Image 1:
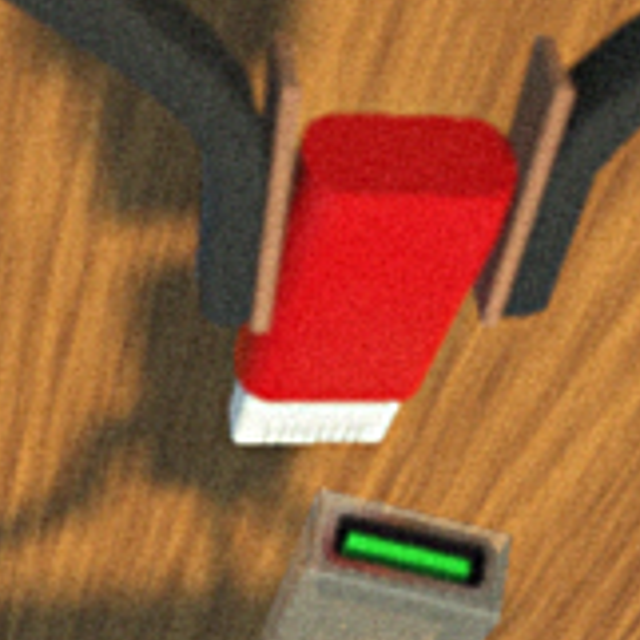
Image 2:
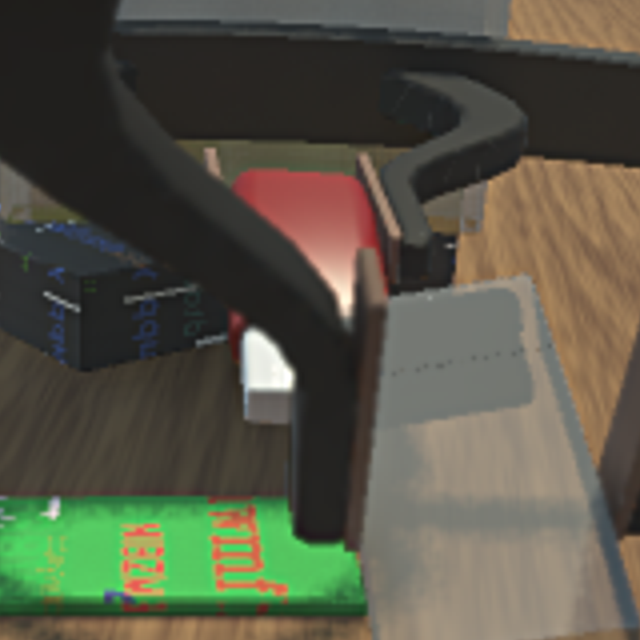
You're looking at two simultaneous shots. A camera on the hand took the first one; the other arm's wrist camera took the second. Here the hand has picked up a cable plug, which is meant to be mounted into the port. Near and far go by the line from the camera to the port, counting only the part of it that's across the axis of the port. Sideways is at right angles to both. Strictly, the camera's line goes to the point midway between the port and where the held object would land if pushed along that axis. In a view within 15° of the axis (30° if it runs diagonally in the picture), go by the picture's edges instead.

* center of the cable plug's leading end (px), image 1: (306, 422)
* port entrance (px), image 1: (410, 551)
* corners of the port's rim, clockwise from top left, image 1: (338, 511), (489, 547), (482, 591), (329, 555)
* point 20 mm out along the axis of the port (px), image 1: (460, 464)
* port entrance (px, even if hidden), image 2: (432, 327)
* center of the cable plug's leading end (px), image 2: (319, 410)
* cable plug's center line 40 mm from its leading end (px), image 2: (299, 209)
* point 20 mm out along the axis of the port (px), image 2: (403, 216)
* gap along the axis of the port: 2.8 mm
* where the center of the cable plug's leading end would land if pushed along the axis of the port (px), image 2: (322, 427)
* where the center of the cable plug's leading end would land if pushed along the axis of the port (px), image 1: (302, 434)
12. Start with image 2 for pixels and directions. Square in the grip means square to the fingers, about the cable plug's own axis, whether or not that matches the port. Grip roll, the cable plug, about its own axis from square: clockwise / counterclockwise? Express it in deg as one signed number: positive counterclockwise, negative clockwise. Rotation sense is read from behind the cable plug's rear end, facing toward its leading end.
0
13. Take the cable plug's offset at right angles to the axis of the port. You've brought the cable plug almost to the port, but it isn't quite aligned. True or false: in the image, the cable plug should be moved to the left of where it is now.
False
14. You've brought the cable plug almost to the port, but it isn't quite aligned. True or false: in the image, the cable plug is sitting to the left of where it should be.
True
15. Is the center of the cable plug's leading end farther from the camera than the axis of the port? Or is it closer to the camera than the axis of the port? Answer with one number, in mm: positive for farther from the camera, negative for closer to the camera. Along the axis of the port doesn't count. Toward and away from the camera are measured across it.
9.3
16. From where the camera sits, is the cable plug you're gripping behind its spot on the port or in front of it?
Behind
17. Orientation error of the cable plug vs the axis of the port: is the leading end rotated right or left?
left
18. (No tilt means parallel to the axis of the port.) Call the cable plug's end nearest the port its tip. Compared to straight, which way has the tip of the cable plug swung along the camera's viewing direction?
Toward the camera
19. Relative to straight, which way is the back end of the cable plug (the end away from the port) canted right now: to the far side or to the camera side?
Far side
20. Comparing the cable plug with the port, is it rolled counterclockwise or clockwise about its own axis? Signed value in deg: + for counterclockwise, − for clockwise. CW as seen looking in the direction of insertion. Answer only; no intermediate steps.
16
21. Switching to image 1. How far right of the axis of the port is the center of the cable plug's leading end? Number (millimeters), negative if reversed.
-13.5
